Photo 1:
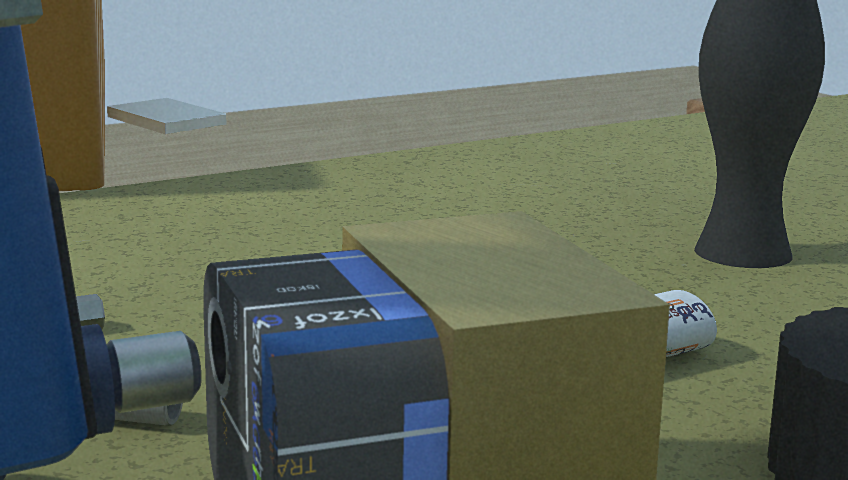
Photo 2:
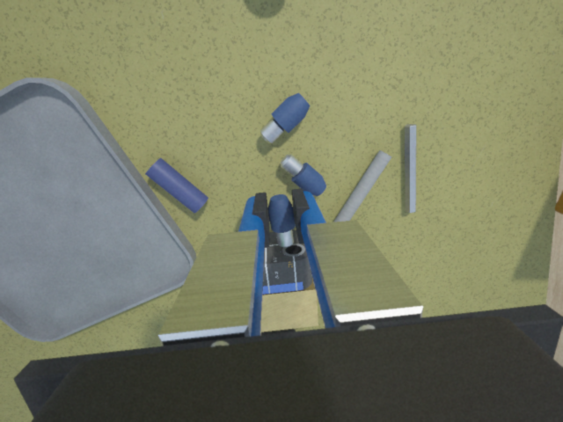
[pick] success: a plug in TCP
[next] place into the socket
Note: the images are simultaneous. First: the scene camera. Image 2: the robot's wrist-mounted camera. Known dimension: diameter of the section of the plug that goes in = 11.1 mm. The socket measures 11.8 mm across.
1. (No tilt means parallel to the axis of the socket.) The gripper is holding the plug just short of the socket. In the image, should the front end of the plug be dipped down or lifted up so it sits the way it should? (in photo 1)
down
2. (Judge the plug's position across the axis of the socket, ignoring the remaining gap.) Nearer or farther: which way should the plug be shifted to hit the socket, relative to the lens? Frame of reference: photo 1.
Farther
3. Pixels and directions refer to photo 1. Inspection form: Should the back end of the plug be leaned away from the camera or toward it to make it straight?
The back end should be leaned 2.9° away from the camera.
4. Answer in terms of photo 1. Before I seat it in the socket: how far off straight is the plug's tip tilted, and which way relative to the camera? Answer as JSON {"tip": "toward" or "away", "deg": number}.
{"tip": "away", "deg": 2.9}
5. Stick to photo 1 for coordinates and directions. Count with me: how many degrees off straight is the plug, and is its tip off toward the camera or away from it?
2.9 degrees, away from the camera.
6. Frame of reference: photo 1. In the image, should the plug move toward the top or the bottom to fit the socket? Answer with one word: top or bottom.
top
